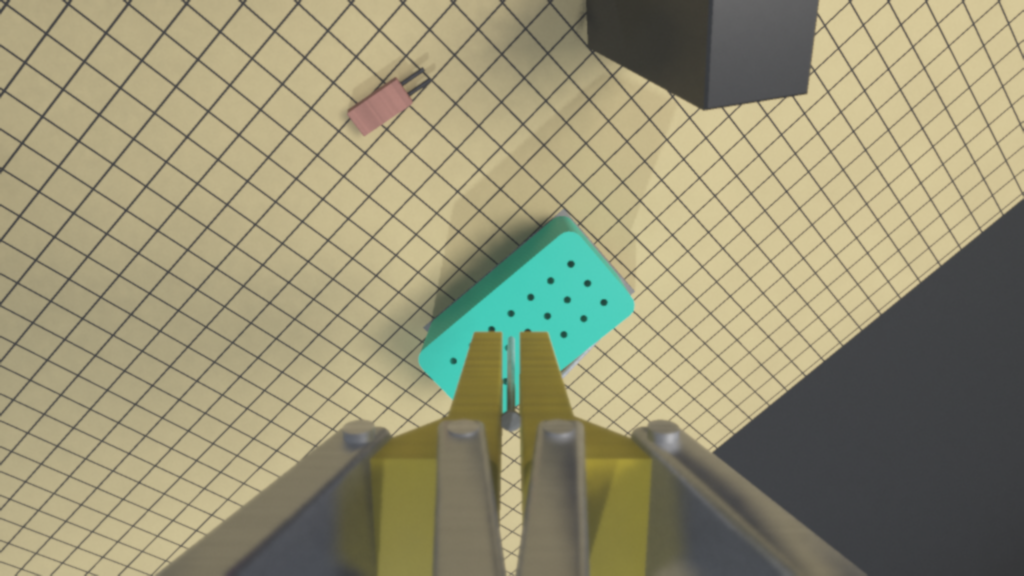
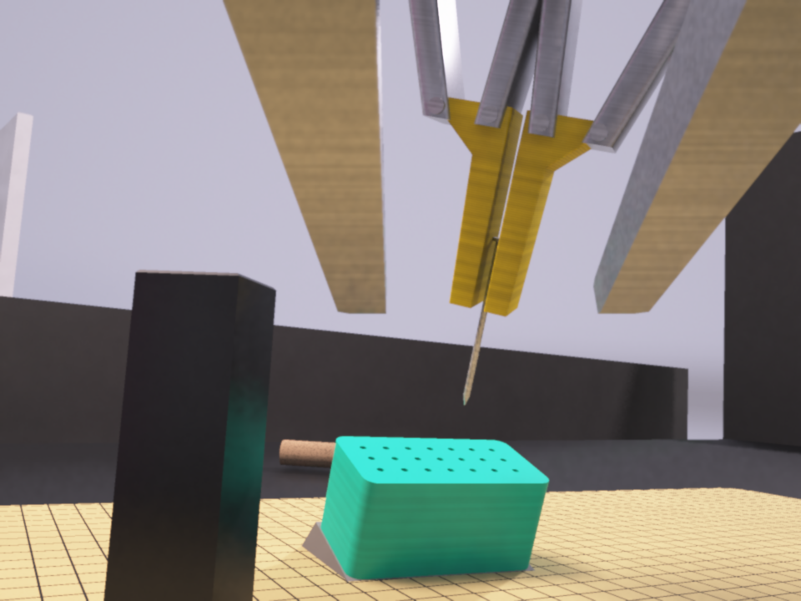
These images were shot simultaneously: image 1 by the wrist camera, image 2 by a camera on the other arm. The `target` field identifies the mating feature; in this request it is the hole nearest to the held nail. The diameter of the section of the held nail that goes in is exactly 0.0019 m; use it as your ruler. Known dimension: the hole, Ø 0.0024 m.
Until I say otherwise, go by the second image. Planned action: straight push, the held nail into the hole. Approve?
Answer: Yes. It's lined up and straight, so guide it straight in.
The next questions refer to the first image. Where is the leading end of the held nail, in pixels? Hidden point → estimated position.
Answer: (510, 336)
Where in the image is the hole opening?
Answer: (510, 313)
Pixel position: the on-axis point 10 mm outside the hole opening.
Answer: (510, 323)
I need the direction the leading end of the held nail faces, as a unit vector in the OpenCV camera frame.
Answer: [0.00, -0.26, 0.97]
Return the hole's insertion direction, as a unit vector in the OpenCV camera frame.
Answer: [0.00, -0.26, 0.97]
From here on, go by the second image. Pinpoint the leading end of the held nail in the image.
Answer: (464, 404)
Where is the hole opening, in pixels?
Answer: (450, 470)
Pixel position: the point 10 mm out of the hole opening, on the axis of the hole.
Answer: (457, 439)
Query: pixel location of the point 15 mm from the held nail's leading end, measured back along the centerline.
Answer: (474, 357)
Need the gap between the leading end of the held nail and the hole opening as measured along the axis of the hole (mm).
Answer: 21
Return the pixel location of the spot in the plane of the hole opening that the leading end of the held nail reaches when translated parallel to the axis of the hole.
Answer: (450, 470)
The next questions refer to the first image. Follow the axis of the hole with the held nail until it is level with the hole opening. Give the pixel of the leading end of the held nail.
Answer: (510, 312)
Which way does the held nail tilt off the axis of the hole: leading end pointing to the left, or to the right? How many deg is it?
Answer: 0 degrees
